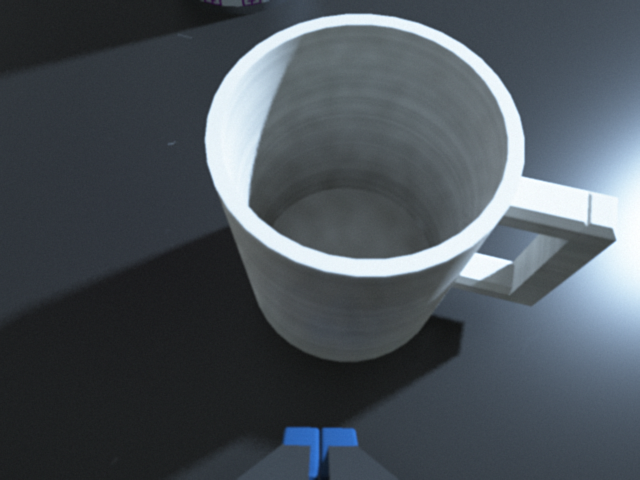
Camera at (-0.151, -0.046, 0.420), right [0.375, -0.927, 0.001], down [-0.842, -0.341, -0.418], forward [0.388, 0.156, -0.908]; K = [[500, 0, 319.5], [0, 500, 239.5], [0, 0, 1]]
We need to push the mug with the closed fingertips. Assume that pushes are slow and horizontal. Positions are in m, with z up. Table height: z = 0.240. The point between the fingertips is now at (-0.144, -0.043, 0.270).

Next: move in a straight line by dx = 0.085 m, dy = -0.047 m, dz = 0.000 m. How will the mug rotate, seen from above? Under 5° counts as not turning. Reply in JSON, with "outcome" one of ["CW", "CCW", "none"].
{"outcome": "CCW"}

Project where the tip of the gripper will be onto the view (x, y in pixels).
(549, 241)

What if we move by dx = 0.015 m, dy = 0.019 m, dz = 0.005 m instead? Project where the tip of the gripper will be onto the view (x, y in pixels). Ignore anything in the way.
(276, 360)

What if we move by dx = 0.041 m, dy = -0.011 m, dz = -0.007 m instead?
(400, 330)
